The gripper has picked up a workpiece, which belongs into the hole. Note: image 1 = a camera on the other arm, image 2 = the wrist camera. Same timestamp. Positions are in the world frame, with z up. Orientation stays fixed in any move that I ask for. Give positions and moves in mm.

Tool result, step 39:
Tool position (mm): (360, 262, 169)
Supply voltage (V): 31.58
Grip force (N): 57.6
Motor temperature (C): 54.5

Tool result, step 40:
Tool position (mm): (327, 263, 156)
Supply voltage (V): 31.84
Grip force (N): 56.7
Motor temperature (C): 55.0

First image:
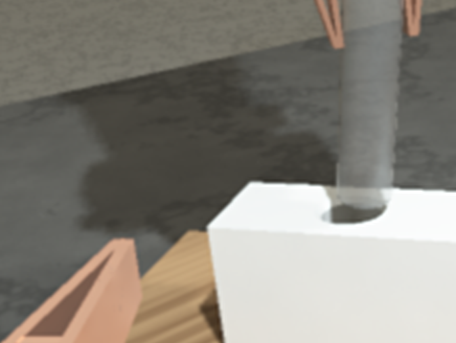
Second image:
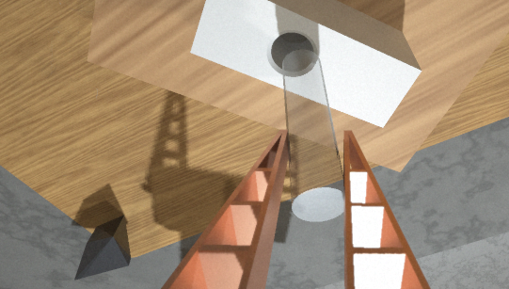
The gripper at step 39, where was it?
(360, 262, 169)
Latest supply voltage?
31.84 V
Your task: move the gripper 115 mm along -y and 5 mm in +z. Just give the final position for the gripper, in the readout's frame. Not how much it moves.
(327, 148, 161)
